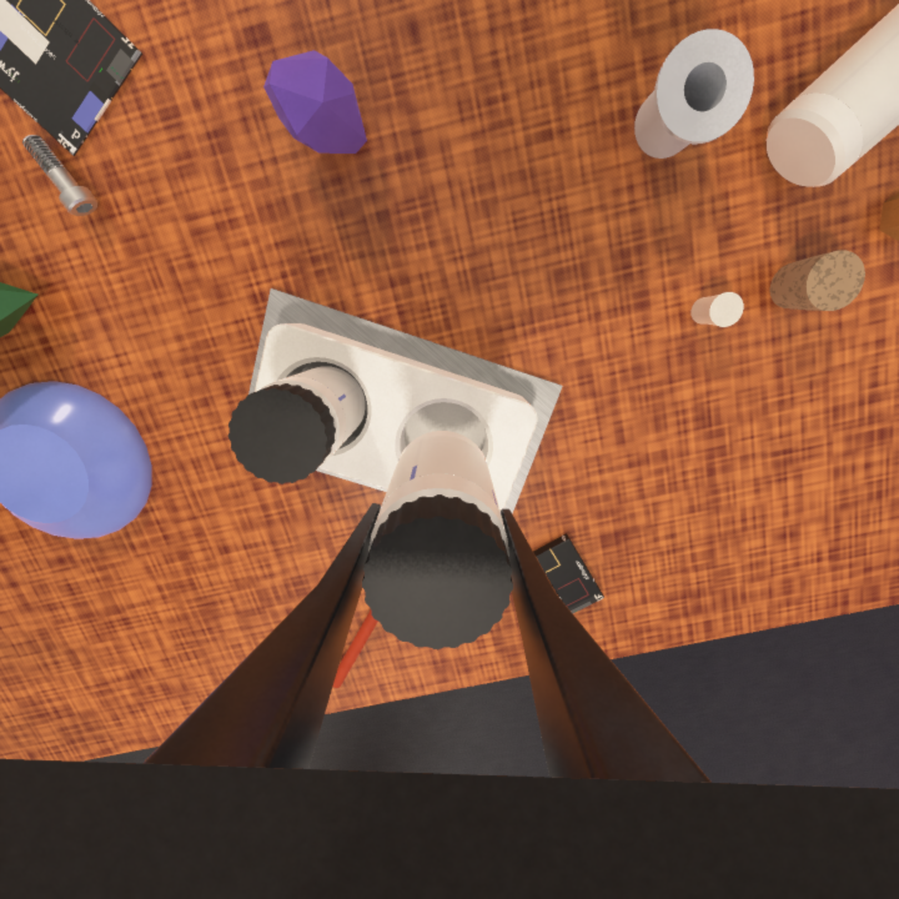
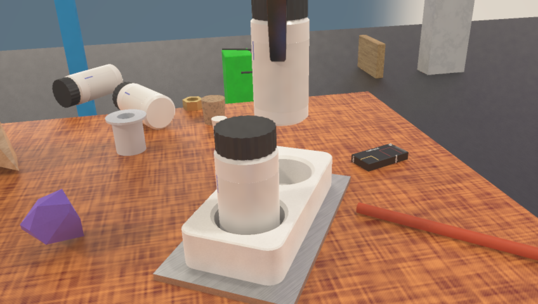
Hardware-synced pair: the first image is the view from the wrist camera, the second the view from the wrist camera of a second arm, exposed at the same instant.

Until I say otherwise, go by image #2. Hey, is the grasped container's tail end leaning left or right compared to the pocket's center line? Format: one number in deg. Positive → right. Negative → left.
0
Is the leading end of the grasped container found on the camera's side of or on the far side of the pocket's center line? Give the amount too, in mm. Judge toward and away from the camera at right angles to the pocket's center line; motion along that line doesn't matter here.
0.1 mm to the camera's side
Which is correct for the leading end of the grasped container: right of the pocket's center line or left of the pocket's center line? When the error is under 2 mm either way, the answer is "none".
none
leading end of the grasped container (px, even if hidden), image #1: (442, 474)
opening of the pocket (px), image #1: (444, 447)
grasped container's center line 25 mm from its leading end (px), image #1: (441, 499)
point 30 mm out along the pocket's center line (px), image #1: (442, 467)
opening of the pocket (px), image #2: (281, 169)
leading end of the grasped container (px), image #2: (281, 117)
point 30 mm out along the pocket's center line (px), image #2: (281, 127)
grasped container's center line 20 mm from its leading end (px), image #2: (280, 86)
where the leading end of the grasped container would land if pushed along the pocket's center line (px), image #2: (282, 169)
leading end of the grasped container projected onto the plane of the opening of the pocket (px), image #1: (443, 447)
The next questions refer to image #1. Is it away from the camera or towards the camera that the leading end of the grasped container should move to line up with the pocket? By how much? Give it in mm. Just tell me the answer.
0.3 mm towards
